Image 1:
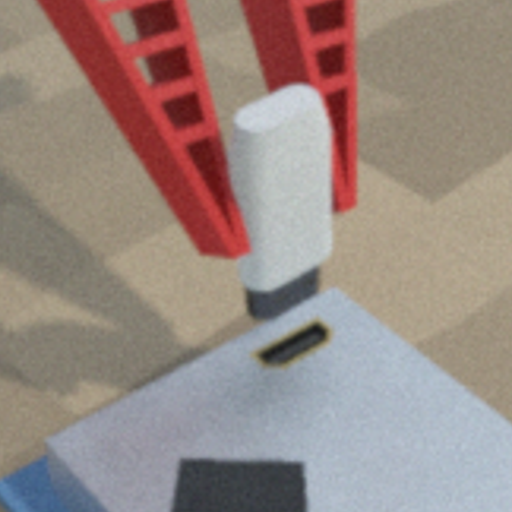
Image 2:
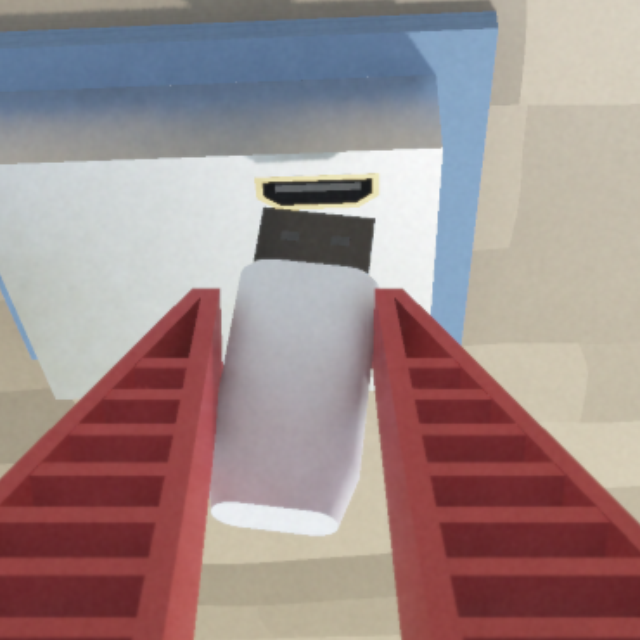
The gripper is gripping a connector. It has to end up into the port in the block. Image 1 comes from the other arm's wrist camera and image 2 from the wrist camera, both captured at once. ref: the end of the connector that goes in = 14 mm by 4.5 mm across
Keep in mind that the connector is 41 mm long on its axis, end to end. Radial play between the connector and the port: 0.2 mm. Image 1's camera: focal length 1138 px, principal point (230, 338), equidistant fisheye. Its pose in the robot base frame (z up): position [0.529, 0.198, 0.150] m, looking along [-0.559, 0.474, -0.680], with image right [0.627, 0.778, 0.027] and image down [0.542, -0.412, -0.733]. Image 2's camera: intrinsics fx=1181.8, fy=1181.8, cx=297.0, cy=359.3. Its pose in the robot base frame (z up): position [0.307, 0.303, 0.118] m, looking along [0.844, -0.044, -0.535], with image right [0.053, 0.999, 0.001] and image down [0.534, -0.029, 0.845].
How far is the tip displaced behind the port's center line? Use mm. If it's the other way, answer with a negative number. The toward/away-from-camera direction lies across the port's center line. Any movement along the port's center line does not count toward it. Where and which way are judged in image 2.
-3.3
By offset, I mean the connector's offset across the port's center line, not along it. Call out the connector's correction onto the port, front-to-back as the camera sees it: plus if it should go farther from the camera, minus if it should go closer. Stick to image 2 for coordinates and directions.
+3.3 mm
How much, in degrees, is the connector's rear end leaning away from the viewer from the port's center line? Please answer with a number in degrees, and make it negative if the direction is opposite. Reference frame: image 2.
1
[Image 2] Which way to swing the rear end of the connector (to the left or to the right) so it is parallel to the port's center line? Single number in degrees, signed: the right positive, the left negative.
7
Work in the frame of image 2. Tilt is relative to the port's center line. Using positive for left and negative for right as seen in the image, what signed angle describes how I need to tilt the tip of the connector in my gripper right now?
7°
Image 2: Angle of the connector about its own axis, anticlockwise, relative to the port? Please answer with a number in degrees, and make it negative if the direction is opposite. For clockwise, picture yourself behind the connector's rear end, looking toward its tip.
-3
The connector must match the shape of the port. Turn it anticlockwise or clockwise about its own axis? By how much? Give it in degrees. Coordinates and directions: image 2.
Anticlockwise, 3°
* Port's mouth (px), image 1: (296, 345)
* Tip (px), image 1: (287, 301)
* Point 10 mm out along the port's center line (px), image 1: (299, 301)
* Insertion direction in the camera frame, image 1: [-0.03, 0.73, 0.68]
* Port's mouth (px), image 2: (317, 192)
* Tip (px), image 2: (319, 222)
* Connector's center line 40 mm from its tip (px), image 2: (275, 513)
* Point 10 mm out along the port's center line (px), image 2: (318, 252)
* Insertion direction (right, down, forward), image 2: [0.00, -0.84, 0.54]
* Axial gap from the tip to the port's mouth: 7.7 mm
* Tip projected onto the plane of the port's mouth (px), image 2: (318, 175)
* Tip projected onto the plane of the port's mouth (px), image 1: (284, 334)
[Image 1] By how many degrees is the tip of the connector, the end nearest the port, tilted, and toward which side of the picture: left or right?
5° to the right
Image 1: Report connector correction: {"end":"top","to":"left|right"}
{"end":"top","to":"right"}
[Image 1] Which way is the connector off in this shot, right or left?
It's off to the left.
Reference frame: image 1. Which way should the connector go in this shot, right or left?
It should go right.
